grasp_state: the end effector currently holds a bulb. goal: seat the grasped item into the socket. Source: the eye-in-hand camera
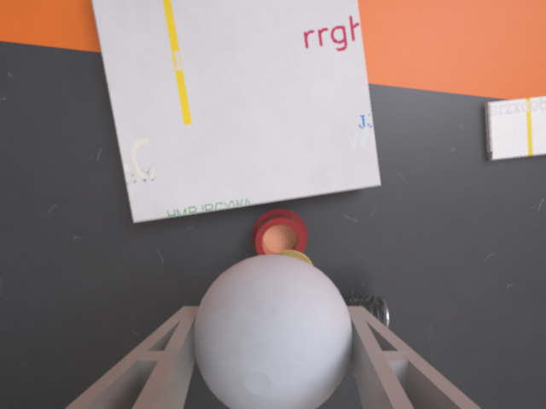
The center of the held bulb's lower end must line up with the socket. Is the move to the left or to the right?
left
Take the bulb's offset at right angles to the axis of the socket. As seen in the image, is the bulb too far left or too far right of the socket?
Too far right
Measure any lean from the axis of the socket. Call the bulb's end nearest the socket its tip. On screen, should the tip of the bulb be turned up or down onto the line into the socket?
down
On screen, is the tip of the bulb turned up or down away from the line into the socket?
up
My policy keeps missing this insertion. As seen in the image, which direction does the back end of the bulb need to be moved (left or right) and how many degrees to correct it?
Right, 9 degrees
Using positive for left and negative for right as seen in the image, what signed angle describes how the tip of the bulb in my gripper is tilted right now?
-9°
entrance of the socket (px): [280, 242]
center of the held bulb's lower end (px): [290, 272]
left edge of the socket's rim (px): [262, 242]
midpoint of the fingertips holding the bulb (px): [273, 320]
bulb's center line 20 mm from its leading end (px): [281, 304]
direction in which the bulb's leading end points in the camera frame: [0.16, -0.22, 0.96]
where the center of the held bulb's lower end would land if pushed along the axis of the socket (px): [285, 241]
